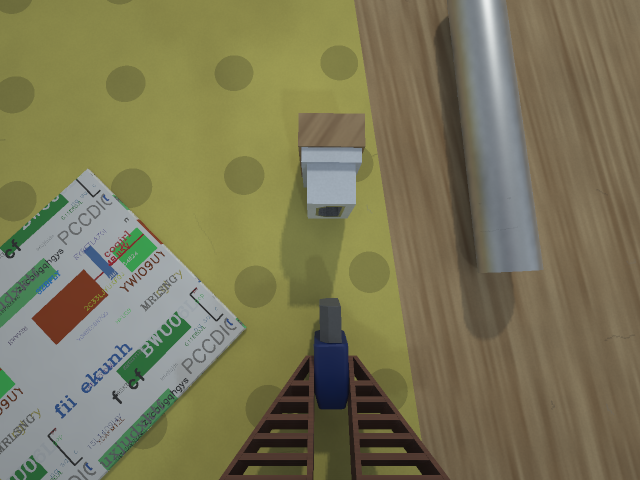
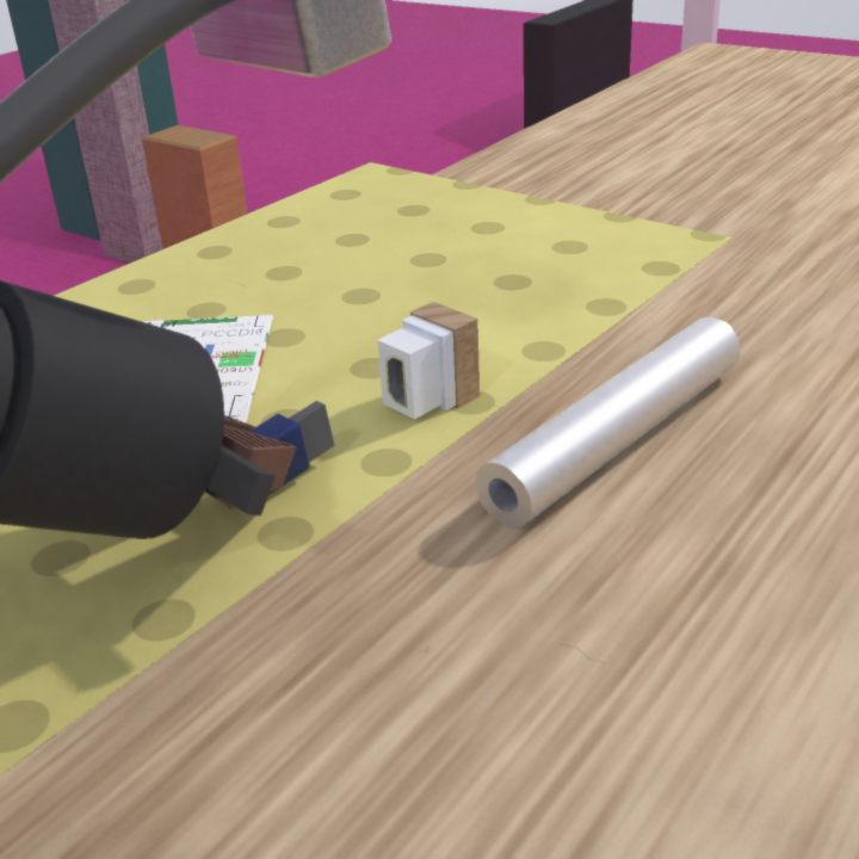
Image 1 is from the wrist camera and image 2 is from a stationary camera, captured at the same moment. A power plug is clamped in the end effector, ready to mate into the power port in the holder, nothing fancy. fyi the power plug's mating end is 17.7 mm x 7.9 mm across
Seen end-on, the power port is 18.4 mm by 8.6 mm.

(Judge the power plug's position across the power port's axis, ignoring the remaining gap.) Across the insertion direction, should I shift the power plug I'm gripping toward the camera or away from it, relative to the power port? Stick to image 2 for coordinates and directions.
I should shift it toward the camera.
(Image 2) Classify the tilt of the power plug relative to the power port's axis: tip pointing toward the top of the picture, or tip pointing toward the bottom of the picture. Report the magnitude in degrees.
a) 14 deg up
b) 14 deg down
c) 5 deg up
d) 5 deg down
c
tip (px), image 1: (329, 301)
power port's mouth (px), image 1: (329, 211)
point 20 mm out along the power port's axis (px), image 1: (329, 262)
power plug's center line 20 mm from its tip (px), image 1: (330, 353)
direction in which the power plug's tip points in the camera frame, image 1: [-0.02, -1.00, 0.02]
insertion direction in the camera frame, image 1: [0.00, -0.99, 0.12]
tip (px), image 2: (323, 421)
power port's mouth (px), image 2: (396, 379)
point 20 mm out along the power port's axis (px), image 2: (355, 400)
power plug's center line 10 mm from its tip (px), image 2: (301, 435)
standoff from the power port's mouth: 35.4 mm
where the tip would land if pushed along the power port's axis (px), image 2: (396, 384)
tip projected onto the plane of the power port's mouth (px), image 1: (329, 212)
